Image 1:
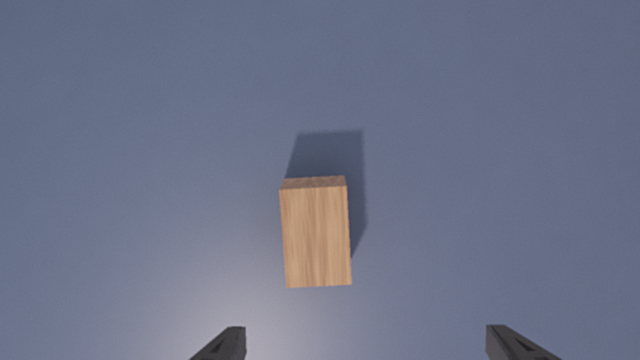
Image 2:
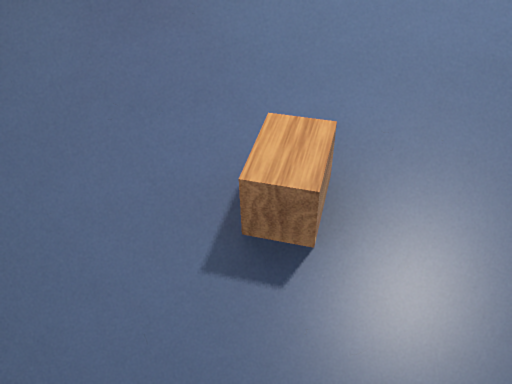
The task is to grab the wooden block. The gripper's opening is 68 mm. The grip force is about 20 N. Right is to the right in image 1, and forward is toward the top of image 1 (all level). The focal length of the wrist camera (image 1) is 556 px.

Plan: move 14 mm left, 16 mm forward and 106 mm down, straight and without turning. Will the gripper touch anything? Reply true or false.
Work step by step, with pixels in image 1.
Path of the gripper's tip: (365, 338) to (321, 205)
Height above the table: 153 mm to 47 mm
Nothing is in the way.
Answer: false

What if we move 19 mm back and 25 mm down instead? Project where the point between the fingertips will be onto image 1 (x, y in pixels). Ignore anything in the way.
(359, 358)

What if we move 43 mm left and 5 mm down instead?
(219, 330)
